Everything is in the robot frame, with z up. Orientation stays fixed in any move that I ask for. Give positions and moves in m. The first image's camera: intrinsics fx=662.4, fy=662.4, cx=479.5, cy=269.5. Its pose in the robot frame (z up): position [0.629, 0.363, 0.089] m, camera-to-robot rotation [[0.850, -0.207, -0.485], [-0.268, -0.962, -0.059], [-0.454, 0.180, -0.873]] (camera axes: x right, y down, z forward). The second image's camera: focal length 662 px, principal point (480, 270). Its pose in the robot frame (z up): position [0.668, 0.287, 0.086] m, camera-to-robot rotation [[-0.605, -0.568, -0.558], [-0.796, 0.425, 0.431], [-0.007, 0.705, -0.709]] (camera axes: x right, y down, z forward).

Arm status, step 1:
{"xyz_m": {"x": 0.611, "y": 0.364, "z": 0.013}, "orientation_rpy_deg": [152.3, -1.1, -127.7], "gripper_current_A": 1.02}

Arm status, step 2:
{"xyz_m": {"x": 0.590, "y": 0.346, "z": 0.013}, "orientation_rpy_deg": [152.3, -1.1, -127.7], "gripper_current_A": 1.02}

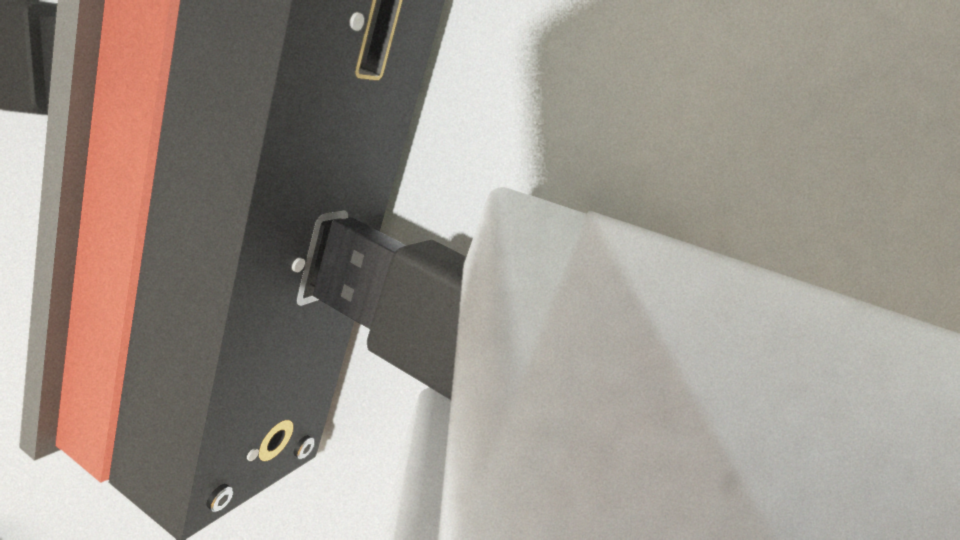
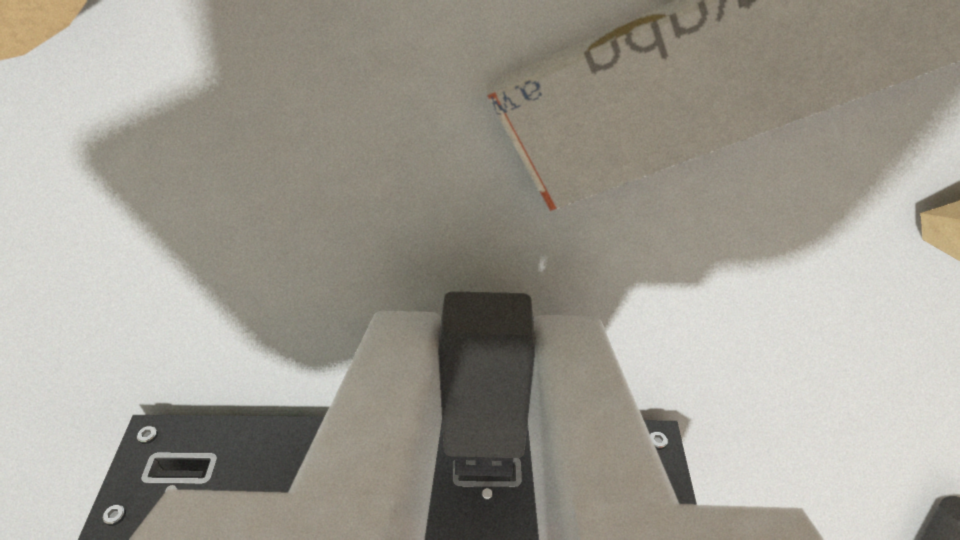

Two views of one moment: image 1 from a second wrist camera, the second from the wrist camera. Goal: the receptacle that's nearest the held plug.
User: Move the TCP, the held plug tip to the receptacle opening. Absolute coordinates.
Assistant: {"x": 0.589, "y": 0.346, "z": 0.013}
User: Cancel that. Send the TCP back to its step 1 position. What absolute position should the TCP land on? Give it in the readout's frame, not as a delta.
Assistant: {"x": 0.611, "y": 0.364, "z": 0.013}
